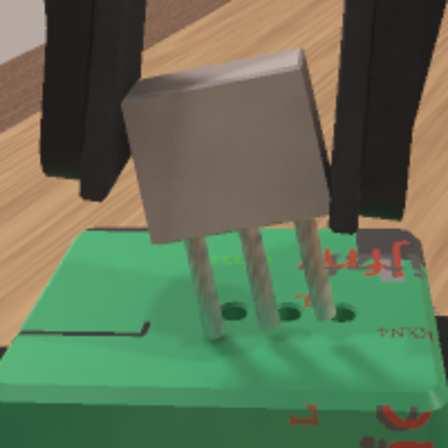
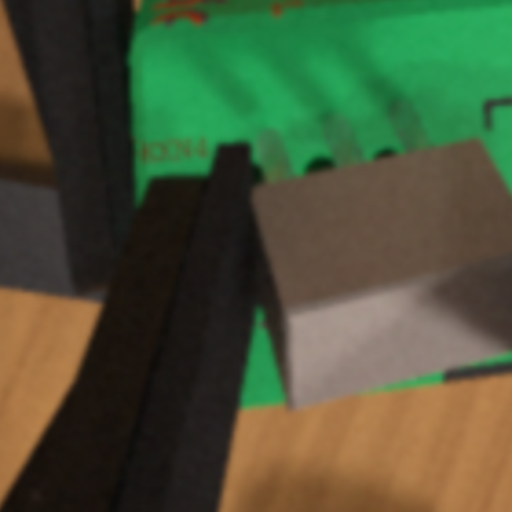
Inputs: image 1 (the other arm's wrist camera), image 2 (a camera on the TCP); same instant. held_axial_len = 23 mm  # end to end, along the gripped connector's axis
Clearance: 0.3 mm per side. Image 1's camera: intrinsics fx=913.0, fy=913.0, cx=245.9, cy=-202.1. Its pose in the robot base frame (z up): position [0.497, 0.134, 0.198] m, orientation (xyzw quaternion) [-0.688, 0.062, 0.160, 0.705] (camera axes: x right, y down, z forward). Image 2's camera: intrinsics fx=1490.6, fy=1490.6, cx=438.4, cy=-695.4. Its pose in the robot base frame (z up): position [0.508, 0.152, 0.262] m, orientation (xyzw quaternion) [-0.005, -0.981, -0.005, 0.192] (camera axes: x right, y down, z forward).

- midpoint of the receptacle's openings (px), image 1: [287, 311]
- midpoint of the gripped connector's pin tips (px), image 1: [269, 324]
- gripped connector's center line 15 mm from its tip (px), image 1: [233, 159]
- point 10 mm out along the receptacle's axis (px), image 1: [282, 205]
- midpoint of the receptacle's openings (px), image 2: [320, 175]
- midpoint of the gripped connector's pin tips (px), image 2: [335, 127]
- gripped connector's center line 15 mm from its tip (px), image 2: [386, 249]
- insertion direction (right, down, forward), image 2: [-0.11, -0.01, 0.99]
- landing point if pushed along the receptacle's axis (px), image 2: [335, 118]
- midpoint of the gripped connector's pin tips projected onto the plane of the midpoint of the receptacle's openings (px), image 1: [270, 337]
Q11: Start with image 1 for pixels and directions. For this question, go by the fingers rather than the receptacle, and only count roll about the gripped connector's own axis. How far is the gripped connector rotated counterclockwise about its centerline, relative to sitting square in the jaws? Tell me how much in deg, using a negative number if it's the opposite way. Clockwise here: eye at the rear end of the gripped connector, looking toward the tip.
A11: 0
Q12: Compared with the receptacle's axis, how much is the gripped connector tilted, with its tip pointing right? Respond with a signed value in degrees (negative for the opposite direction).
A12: 10
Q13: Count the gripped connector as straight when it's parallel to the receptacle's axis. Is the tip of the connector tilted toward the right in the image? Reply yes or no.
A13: yes
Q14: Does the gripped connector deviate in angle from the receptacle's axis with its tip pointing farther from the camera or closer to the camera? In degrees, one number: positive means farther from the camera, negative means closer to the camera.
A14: -1
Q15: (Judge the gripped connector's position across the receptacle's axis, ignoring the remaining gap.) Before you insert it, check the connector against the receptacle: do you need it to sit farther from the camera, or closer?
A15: Farther
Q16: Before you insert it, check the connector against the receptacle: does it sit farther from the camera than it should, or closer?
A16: Closer
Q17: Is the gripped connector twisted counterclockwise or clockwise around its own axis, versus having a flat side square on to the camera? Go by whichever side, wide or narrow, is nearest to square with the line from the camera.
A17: clockwise
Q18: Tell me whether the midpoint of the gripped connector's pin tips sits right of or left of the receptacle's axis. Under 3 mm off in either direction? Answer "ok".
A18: ok
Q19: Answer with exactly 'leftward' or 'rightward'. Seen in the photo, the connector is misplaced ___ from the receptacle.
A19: leftward
